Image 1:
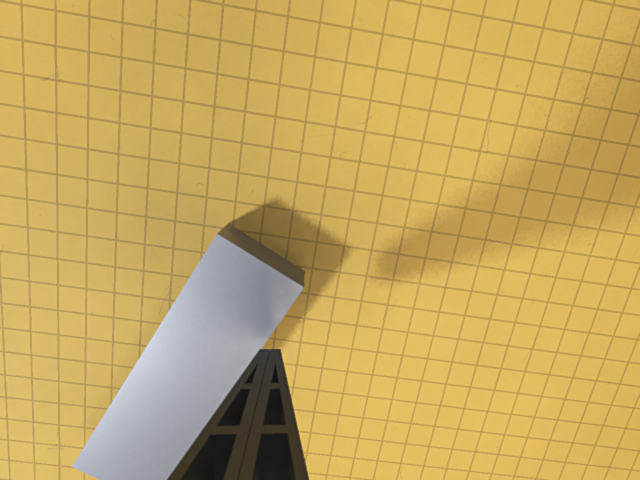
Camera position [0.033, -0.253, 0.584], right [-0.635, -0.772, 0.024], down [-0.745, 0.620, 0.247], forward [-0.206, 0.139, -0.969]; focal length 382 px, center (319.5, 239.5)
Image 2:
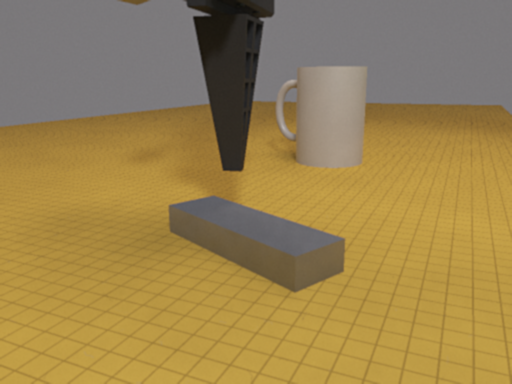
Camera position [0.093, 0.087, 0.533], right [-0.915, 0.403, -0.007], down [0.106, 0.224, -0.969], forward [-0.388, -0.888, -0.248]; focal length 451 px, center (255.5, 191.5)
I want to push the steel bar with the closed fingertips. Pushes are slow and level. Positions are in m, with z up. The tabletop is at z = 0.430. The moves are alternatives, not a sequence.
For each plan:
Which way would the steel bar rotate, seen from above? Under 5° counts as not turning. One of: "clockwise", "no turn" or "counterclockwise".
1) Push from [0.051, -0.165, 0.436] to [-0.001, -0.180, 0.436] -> clockwise
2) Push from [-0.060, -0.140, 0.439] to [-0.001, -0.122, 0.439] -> clockwise
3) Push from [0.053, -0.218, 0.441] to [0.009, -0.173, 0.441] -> clockwise
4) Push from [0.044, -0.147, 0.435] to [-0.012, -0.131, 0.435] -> counterclockwise
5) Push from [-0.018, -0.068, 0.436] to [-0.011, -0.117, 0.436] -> no turn
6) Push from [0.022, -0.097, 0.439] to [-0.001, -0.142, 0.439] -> counterclockwise
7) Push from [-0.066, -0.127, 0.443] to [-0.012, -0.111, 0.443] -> clockwise
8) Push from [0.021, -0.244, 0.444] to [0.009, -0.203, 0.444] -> no turn
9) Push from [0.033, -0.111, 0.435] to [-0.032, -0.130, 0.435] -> counterclockwise
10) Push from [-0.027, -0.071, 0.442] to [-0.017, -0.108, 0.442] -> no turn
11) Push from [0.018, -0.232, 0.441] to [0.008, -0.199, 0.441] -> no turn
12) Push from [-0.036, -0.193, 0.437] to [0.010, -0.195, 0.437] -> counterclockwise
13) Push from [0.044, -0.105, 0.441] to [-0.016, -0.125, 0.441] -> counterclockwise
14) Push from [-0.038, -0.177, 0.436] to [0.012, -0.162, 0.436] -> counterclockwise
